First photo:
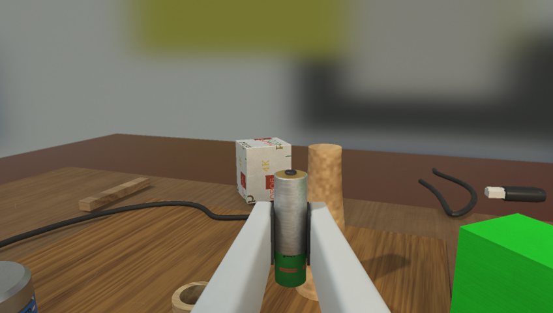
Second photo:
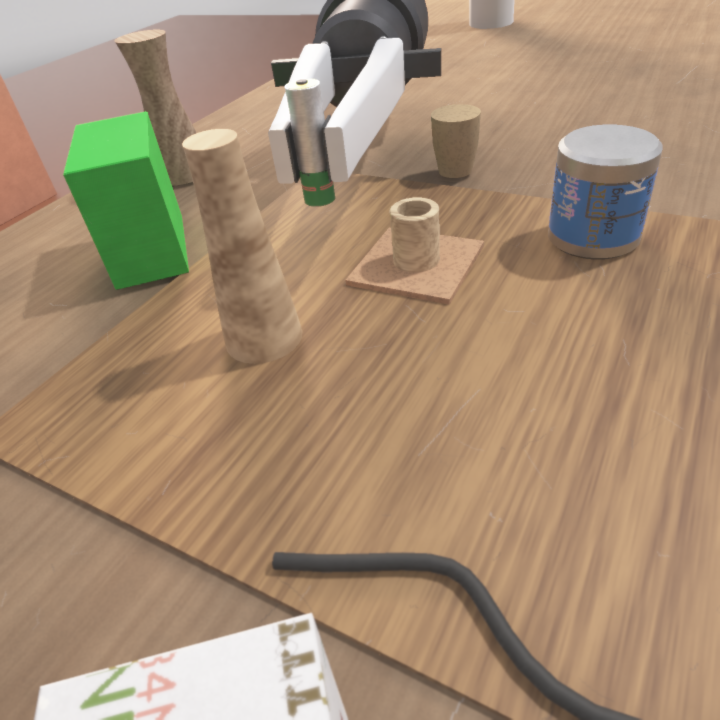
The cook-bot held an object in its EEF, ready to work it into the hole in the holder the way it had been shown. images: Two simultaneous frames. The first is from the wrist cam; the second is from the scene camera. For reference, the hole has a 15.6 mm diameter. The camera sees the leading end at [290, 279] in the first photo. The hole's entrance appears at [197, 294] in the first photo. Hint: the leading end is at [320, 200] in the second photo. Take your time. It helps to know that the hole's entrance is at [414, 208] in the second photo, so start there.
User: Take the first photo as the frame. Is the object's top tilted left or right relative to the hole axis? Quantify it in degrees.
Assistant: 0 deg
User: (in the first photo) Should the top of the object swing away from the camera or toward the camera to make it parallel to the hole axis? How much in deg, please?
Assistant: Away, 1 deg
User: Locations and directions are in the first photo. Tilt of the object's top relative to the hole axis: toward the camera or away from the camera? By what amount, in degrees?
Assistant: Toward, 1 deg
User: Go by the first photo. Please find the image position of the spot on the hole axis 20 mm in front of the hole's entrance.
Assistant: [194, 254]
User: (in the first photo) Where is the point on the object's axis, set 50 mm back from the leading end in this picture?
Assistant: [290, 173]
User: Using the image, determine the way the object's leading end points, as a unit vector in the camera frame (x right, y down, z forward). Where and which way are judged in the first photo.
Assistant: [0.01, 0.97, 0.25]
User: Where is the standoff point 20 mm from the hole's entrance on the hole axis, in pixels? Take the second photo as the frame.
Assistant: [412, 165]
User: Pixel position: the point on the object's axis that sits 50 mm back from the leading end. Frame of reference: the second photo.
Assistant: [302, 83]
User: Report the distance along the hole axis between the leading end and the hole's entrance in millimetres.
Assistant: 7 mm
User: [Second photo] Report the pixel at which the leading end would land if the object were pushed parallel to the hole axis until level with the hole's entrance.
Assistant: [322, 213]
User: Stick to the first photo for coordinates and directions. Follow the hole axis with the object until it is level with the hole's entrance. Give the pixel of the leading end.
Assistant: [290, 291]
